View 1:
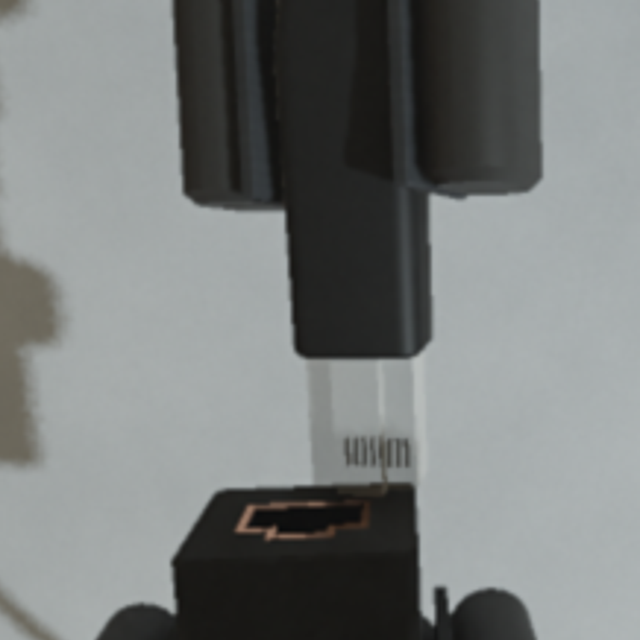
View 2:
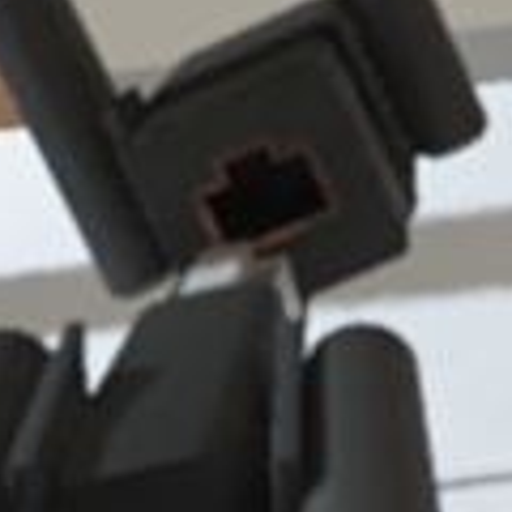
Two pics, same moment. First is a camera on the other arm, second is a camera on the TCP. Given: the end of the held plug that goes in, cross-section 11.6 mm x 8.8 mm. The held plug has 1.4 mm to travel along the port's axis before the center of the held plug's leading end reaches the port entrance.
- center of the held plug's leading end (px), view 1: (371, 480)
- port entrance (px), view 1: (306, 516)
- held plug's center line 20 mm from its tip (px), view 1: (363, 304)
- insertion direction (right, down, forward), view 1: [0.03, 0.98, 0.19]
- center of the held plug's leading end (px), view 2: (238, 297)
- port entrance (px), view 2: (266, 202)
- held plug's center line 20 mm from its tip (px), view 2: (211, 366)
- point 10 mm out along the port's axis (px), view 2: (257, 230)
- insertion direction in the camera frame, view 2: [0.00, -0.15, 0.99]
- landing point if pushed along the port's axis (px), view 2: (239, 292)
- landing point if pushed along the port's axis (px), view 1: (372, 491)
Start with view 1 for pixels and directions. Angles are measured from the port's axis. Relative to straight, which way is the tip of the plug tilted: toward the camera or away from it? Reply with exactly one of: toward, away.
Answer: away
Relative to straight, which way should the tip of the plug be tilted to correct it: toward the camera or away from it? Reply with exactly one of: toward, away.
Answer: toward
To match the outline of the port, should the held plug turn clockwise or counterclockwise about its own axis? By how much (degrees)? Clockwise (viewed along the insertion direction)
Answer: 11 deg counterclockwise
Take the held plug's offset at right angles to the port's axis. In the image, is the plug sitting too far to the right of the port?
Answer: Yes
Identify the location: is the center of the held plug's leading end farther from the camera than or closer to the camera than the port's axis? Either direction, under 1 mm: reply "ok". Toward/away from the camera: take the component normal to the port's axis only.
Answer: farther
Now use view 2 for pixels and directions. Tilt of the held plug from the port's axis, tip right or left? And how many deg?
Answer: 1 deg right
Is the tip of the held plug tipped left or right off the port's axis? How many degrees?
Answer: 1 deg right
